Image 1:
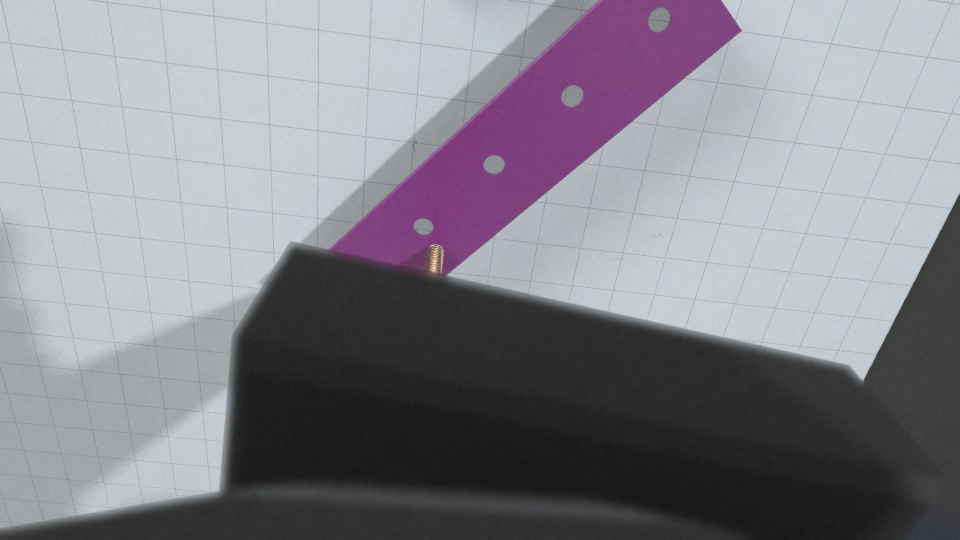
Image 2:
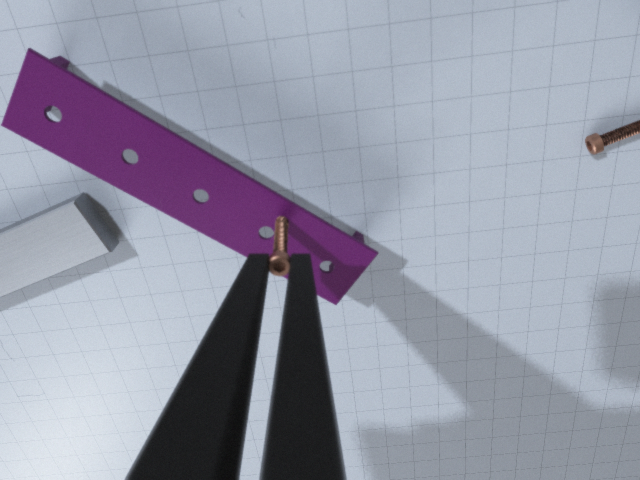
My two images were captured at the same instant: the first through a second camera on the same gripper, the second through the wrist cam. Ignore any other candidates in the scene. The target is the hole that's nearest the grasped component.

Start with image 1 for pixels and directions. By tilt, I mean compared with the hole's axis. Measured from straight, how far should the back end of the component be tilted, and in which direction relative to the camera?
3°, toward the camera

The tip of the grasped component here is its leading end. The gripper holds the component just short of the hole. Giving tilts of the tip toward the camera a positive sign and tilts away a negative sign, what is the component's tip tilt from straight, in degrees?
+3°

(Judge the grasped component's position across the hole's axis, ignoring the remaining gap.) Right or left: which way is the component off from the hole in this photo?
It's off to the right.

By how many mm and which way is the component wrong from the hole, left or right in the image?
3.9 mm right

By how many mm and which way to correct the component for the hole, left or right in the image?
3.9 mm left

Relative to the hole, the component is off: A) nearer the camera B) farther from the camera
B

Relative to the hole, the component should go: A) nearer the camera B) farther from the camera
A
